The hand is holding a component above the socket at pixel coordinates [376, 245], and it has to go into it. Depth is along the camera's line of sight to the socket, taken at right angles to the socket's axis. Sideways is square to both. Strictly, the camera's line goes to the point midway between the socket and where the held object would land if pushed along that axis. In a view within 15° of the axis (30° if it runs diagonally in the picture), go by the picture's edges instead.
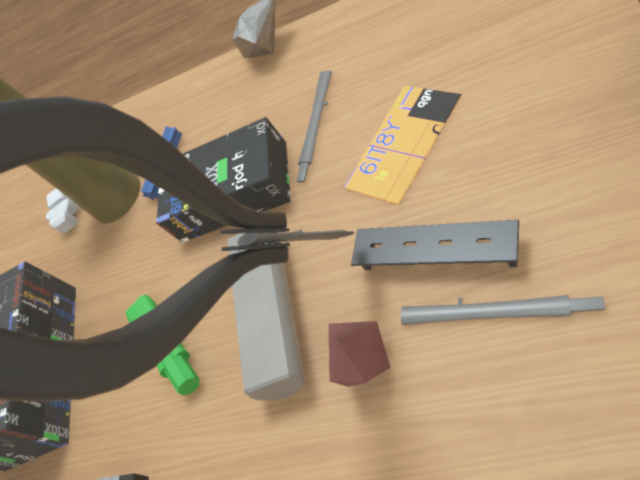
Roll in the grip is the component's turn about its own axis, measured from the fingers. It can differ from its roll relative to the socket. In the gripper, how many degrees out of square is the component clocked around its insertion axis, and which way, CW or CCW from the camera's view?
16° CCW

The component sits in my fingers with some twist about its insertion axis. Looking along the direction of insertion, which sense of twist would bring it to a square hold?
Clockwise

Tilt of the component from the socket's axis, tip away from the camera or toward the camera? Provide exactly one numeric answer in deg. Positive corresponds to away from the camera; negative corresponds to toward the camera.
23

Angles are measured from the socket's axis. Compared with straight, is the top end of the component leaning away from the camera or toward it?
Toward

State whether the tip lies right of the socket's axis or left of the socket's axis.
Left

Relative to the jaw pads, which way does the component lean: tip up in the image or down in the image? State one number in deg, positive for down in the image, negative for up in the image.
0

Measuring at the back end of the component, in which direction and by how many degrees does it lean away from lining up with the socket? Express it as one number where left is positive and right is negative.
+19°

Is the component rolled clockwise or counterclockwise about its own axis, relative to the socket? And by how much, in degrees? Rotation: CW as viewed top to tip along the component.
Counterclockwise, 16 degrees

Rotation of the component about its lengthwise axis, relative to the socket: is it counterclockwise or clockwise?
Counterclockwise

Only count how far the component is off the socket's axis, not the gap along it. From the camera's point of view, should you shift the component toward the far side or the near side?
The near side

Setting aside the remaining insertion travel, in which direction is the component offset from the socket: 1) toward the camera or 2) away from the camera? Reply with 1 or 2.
2
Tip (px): (349, 233)
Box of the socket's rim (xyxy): [369, 242, 382, 247]
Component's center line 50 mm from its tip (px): (292, 236)
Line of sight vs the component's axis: 25 degrees
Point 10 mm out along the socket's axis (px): (367, 234)
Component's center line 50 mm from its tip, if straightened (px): (296, 170)
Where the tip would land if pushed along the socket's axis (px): (358, 245)
